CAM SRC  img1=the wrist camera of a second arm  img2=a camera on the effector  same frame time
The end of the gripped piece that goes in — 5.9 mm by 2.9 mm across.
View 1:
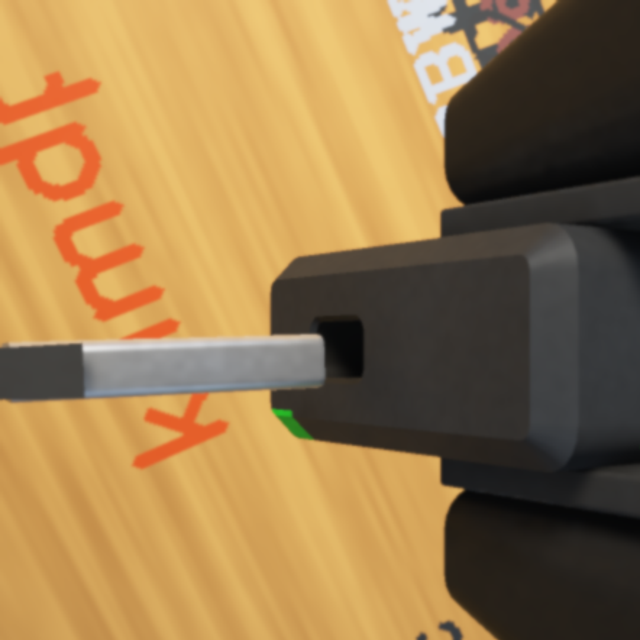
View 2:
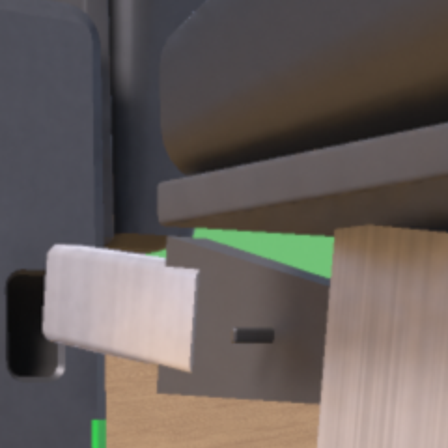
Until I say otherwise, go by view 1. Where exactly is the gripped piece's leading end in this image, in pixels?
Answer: (309, 360)
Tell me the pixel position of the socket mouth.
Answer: (335, 349)
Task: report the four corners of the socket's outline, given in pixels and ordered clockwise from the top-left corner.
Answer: (311, 321), (361, 319), (361, 379), (311, 377)
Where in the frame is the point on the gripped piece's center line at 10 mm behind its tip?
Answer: (117, 368)
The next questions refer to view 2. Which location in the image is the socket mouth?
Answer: (35, 325)
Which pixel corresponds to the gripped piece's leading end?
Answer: (65, 293)
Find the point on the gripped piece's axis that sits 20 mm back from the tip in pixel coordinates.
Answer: (271, 332)
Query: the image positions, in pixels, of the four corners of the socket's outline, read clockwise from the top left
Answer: (9, 273), (59, 275), (60, 377), (11, 377)
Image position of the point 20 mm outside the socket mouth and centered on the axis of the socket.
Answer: (224, 309)
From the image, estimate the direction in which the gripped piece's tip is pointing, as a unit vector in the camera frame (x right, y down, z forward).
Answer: [-0.70, -0.14, 0.70]
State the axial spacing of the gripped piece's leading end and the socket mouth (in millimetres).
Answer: 2.6
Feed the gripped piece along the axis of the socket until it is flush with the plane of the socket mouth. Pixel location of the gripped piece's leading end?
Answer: (44, 295)
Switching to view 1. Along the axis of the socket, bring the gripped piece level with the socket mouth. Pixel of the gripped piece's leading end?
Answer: (351, 360)
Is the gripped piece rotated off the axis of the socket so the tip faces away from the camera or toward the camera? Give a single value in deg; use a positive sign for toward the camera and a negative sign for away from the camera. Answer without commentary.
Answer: +9
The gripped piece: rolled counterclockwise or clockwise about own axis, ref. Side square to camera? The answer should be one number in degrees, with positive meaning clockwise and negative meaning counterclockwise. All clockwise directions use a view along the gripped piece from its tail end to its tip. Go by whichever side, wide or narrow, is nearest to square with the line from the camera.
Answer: +1
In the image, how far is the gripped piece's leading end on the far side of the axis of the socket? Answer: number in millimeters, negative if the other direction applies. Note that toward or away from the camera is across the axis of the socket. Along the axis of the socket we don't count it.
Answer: -1.9
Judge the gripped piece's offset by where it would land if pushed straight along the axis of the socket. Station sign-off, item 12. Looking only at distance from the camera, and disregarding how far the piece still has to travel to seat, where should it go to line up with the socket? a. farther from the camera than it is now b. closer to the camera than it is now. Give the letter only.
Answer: a
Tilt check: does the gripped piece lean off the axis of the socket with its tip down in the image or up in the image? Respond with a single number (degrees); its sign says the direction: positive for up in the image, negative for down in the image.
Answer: +2
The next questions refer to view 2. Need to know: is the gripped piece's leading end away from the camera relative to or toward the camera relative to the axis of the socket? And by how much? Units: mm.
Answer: 0.8 mm away
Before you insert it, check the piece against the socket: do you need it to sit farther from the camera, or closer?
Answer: Closer
